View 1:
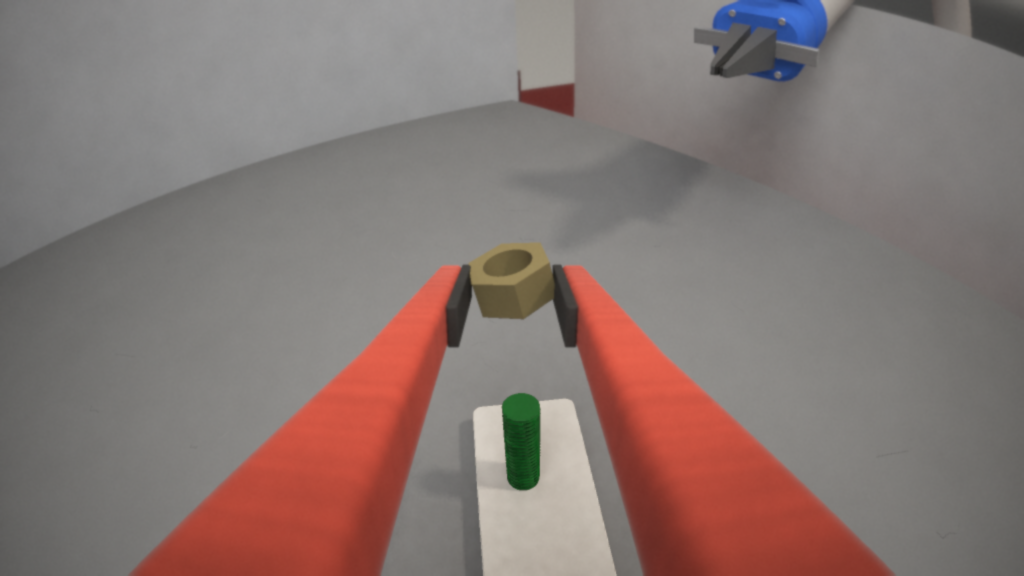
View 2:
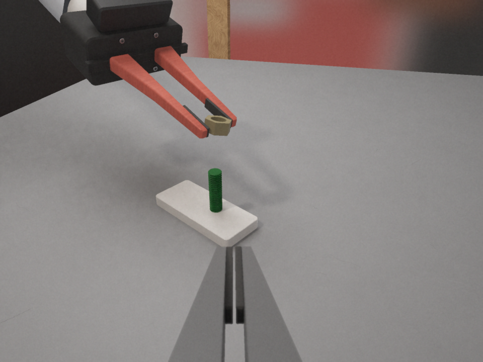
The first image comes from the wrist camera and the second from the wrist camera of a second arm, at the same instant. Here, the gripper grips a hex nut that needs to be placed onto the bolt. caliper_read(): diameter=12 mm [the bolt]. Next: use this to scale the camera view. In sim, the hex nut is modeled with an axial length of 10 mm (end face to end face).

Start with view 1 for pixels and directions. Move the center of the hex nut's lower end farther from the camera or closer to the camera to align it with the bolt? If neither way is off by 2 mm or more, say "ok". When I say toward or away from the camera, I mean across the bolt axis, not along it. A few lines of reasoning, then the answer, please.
View 1: bottom at (516, 296), bolt at (521, 406)
View 2: bottom at (216, 131), bolt at (214, 171)
Let g be the gap along the axis, d the offset away from view 1's camera, and s the offset to the right in view 1
s ≈ -0.1 mm
In view 1 it looks 28.1 mm out along the axis: 0.66 g + 0.75 d = 28.1
In view 2 it looks 31.4 mm out along the axis: 0.87 g - 0.39 d - 0.31 s = 31.4
Solving: g = 37.9 mm, d = 4.1 mm
=> Closer
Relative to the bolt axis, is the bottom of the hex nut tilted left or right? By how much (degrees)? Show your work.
Bottom at (516, 296)
10 mm back along its center line: (507, 263)
If it were straight, that would be at (515, 262)
The difference has a component of 8.0 px left
At about 4.06 px/mm, that's 8.0 / 4.06 = 2.0 mm
Its upper end leans asin(2.0 / 10) = 12° that way, so its bottom points right
=> Right, 12 degrees
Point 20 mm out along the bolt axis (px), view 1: (519, 357)
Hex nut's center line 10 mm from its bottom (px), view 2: (218, 119)
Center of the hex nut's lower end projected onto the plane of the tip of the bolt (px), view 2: (217, 172)
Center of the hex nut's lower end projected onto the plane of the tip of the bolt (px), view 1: (520, 396)
